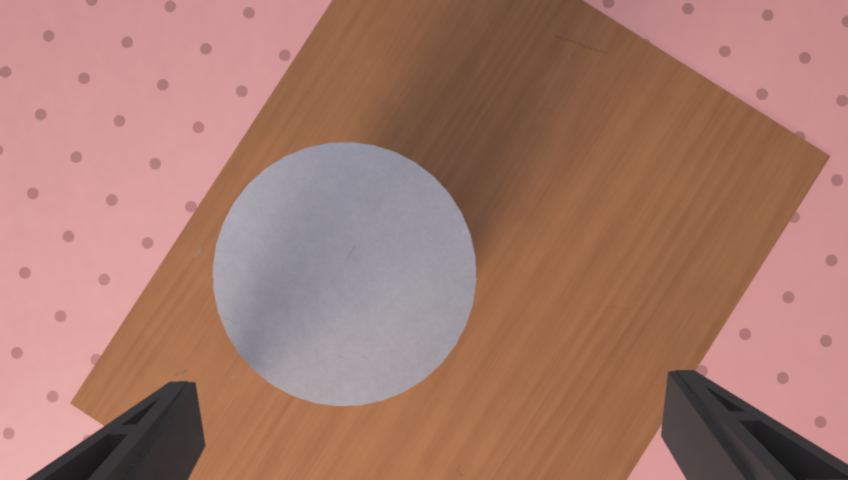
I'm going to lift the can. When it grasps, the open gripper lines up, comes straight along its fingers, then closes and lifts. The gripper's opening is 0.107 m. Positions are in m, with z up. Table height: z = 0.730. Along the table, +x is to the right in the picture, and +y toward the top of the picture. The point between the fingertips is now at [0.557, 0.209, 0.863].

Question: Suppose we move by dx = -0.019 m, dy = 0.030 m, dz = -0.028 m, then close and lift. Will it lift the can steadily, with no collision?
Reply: Yes

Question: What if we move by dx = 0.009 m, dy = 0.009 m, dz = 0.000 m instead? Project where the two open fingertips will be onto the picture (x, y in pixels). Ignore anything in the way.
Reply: [241, 374] and [703, 363]

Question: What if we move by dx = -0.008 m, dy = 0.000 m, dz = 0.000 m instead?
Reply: [166, 413] and [628, 403]

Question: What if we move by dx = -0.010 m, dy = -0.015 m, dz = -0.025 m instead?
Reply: [197, 444] and [592, 436]

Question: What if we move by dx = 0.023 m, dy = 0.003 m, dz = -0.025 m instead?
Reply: [320, 378] and [715, 369]

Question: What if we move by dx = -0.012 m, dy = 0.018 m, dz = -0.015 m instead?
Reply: [177, 329] and [594, 319]

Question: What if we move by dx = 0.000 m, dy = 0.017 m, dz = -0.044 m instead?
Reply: [254, 322] and [608, 314]
